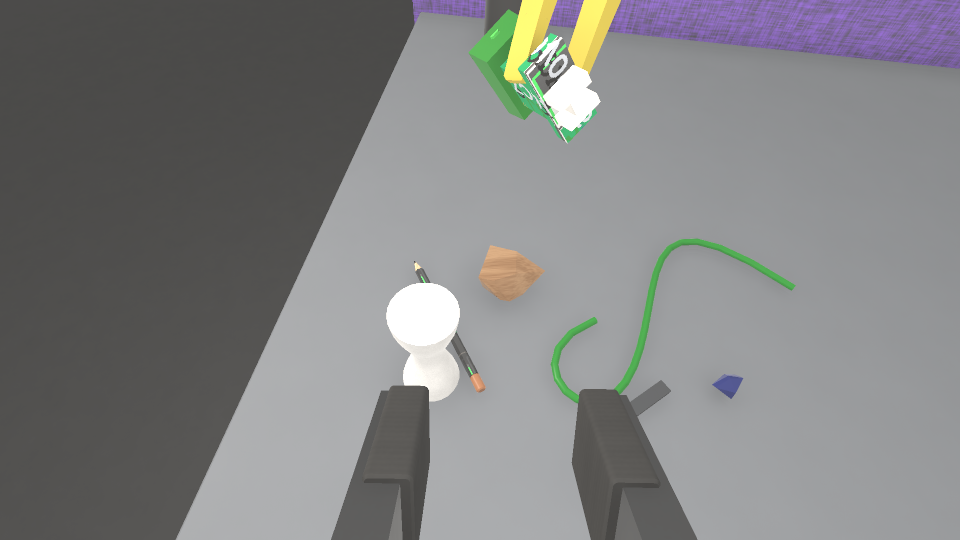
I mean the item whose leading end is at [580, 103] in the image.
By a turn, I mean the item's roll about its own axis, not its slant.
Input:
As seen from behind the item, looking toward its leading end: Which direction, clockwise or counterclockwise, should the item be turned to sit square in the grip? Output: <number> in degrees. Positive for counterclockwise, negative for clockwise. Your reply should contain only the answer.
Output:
-18.5
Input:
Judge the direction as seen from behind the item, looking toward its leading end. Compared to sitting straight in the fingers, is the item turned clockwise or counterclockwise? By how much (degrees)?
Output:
18.5° counterclockwise
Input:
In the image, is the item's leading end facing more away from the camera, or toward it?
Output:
toward
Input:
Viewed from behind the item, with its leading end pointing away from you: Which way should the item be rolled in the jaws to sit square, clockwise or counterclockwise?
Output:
clockwise
